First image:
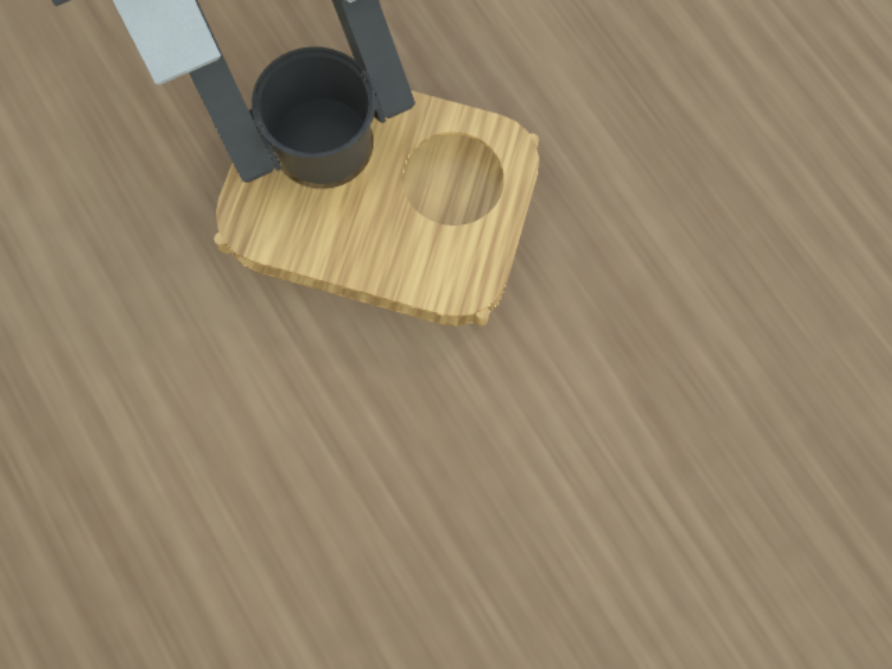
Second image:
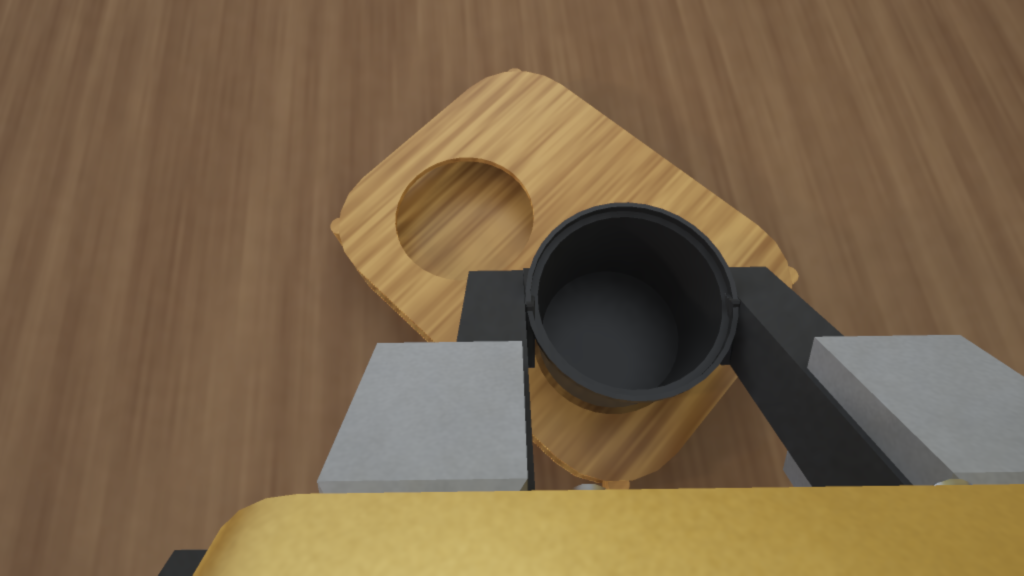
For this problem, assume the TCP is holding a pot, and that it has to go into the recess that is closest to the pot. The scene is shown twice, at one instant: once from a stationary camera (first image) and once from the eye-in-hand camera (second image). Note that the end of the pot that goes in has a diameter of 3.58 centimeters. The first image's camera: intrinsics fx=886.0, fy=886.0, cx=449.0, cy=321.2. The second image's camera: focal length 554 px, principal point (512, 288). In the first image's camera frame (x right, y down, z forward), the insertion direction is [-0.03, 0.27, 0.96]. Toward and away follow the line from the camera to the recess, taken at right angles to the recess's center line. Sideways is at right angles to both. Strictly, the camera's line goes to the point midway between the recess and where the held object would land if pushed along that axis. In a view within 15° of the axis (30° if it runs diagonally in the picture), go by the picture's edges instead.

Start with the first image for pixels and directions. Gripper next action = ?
It's lined up and straight, so guide it straight in.

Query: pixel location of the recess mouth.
(323, 142)

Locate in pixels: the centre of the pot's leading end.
(322, 140)

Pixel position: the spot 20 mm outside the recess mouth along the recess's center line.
(316, 116)

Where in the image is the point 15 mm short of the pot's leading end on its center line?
(318, 120)

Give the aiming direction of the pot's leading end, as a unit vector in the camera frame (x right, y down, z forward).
[-0.03, 0.27, 0.96]

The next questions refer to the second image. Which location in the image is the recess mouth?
(608, 337)

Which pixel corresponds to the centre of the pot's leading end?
(609, 335)

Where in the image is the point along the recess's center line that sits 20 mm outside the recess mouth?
(622, 312)

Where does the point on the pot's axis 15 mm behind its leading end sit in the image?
(619, 316)

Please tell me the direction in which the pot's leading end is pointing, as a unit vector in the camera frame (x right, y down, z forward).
[0.01, 0.36, 0.93]

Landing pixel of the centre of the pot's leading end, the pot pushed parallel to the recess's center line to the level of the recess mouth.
(608, 337)

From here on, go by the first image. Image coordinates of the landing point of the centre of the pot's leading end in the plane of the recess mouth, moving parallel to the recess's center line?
(323, 142)
